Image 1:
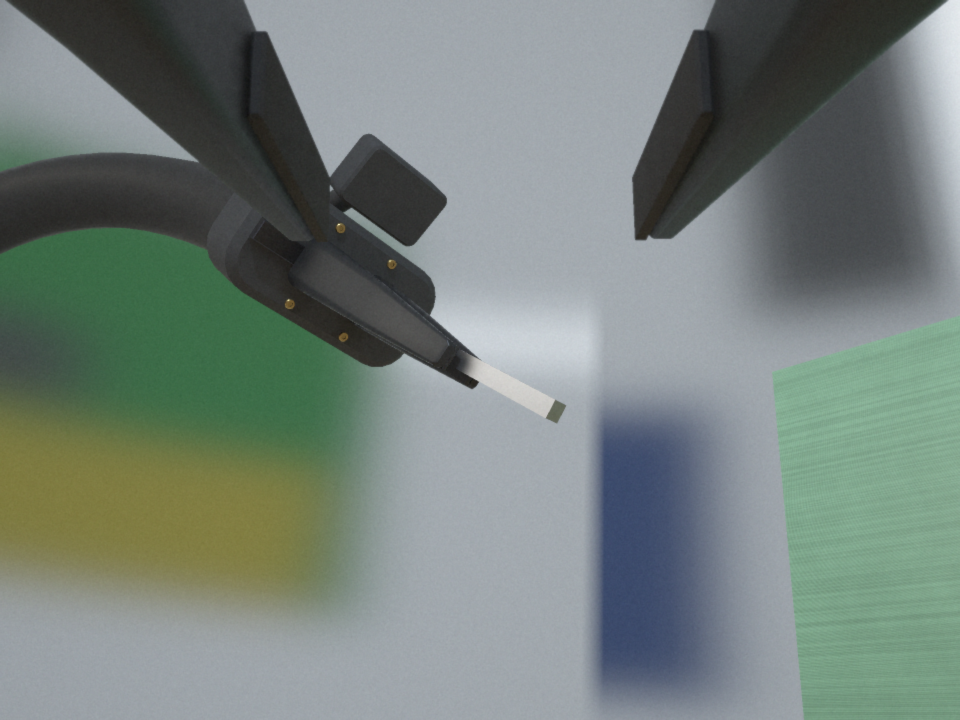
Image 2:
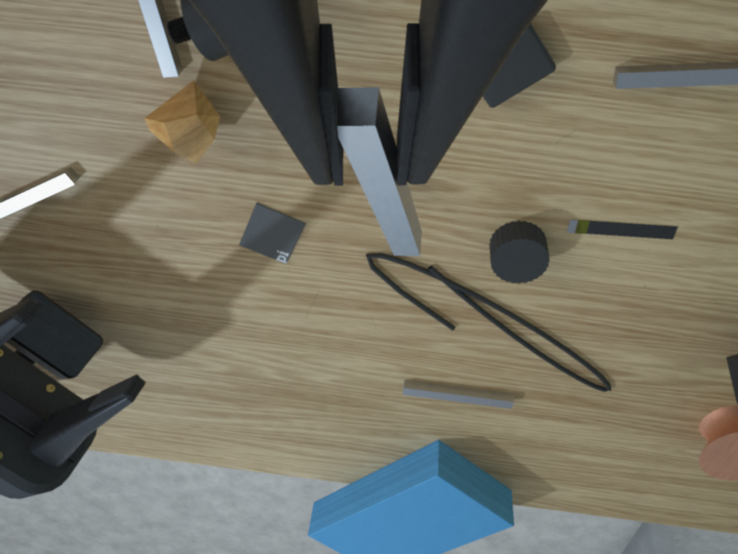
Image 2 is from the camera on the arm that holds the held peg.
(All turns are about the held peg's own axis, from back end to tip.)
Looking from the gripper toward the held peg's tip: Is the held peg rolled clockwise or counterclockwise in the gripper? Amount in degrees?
6° clockwise

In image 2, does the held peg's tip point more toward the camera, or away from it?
away

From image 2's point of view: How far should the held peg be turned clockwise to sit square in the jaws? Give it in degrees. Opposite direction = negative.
-6

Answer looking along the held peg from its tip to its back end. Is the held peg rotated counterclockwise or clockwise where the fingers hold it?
counterclockwise
